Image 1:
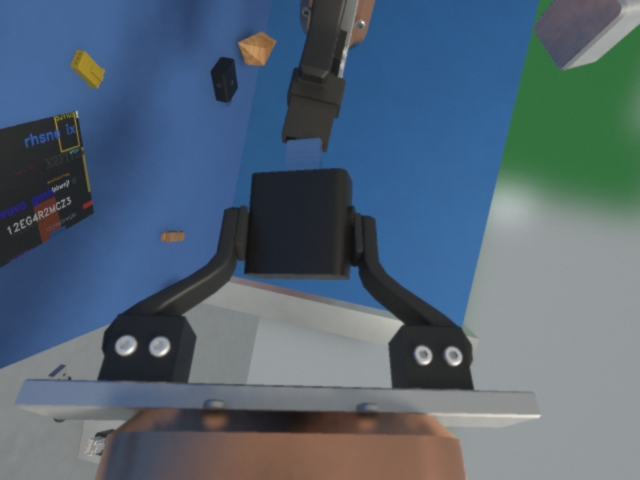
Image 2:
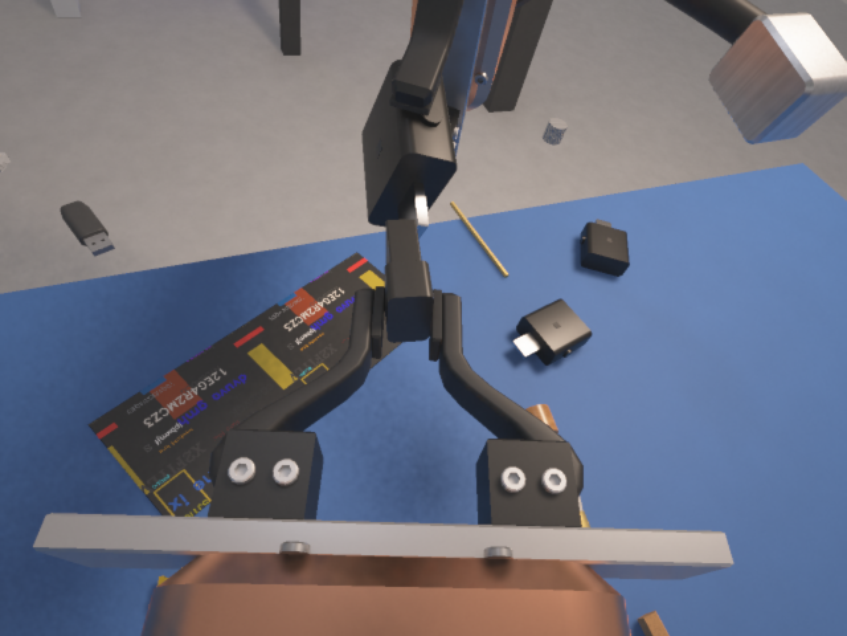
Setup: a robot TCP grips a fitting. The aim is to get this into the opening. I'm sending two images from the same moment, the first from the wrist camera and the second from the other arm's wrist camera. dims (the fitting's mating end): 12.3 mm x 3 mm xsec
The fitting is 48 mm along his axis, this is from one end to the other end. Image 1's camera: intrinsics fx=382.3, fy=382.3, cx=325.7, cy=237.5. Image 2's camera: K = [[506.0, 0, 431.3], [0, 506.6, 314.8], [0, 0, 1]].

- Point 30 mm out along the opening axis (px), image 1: (286, 221)
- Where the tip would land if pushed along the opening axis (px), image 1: (305, 138)
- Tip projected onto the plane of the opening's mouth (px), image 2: (415, 240)
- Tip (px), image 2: (414, 237)
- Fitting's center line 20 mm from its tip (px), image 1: (301, 195)
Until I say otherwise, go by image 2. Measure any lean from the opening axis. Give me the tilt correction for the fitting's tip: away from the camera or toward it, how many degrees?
Toward the camera, 9°
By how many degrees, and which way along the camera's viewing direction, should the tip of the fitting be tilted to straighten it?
9° toward the camera
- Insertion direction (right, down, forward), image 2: [0.12, 0.83, -0.55]
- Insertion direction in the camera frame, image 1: [0.20, -0.96, 0.21]
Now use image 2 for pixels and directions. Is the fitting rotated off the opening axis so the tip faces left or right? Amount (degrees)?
1° left
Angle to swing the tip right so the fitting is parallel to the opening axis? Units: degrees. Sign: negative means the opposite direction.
1
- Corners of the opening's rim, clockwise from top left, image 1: (285, 135), (324, 144), (322, 150), (285, 141)
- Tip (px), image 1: (304, 140)
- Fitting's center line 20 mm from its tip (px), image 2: (408, 179)
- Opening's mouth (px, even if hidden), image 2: (400, 241)
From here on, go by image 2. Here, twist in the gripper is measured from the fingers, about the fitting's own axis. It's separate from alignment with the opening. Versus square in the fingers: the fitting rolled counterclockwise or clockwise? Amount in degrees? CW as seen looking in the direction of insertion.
19° counterclockwise
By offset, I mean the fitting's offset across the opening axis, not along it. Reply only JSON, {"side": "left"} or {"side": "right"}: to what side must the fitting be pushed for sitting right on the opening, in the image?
{"side": "left"}
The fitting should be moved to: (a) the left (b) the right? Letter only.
a
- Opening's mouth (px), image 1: (304, 143)
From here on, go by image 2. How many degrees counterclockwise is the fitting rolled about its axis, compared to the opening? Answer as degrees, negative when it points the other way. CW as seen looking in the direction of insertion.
19
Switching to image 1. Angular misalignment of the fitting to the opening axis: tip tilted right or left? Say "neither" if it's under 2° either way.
Left
